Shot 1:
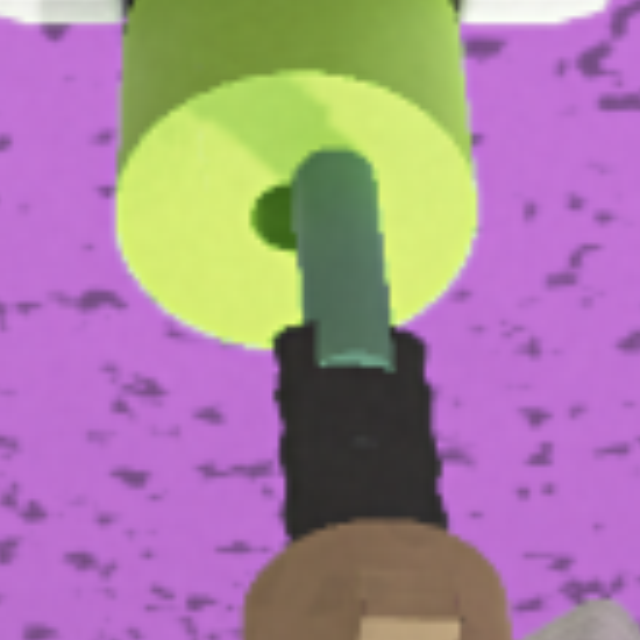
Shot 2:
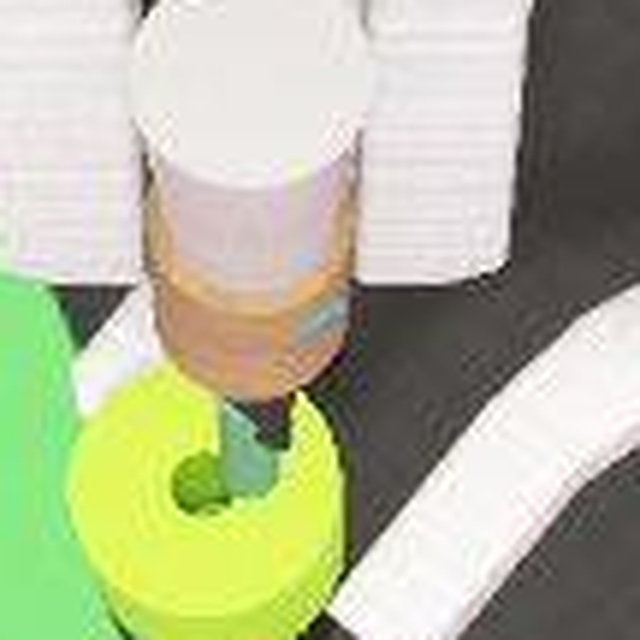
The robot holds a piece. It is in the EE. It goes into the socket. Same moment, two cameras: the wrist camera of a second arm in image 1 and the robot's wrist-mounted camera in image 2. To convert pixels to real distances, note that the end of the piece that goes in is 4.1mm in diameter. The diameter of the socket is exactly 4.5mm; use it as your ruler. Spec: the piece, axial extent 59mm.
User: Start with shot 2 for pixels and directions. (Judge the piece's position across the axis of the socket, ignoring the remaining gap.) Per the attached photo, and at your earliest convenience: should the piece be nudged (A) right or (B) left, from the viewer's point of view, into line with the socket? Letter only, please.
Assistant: B
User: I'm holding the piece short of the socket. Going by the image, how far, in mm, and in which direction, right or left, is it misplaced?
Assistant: 3.1 mm, right
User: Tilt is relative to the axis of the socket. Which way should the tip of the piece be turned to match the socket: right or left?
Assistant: Right
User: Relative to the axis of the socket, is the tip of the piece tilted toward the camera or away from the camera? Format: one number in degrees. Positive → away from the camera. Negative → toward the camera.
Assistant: 0
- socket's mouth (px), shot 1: (296, 217)
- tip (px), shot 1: (333, 179)
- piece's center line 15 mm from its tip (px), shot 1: (352, 382)
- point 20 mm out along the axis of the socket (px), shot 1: (304, 511)
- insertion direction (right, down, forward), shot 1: [-0.02, -0.66, 0.75]
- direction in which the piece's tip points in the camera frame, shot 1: [-0.04, -0.63, 0.78]
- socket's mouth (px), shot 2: (203, 484)
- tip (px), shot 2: (250, 471)
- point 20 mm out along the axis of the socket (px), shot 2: (181, 387)
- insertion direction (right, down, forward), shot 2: [0.07, 0.27, 0.96]
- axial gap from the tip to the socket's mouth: 0.3 mm
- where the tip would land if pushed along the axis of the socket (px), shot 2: (250, 472)
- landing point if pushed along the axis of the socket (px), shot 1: (333, 176)
